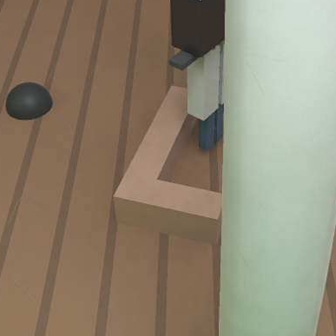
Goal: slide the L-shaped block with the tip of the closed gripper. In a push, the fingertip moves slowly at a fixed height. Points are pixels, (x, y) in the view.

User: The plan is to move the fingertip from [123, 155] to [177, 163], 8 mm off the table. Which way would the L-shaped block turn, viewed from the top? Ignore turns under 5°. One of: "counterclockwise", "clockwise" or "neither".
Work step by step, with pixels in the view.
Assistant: In the view, it goes mostly right.
The center of mass is at [167, 167]. Projected to the push's height, it's at [167, 174].
The push's line passes above the center of mass.
Pushing right, above the center of mass, turns it clockwise.
Answer: clockwise
